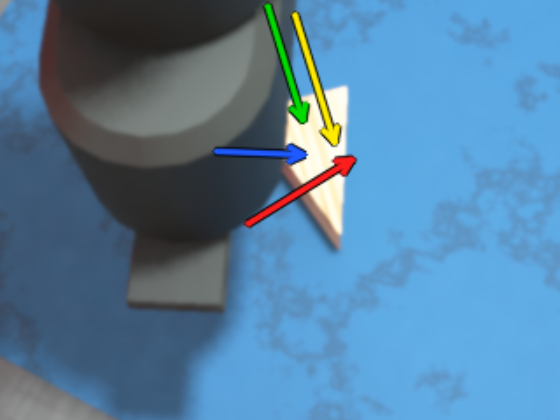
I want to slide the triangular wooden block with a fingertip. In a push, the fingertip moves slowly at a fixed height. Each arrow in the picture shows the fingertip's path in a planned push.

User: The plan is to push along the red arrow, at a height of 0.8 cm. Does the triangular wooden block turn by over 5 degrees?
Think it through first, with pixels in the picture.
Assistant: The push goes from (247, 223) to (351, 159).
In the picture, it goes mostly right.
The center of mass is at (312, 152).
The push's line passes below the center of mass.
Pushing right, below the center of mass, turns it counterclockwise.
Answer: Yes.
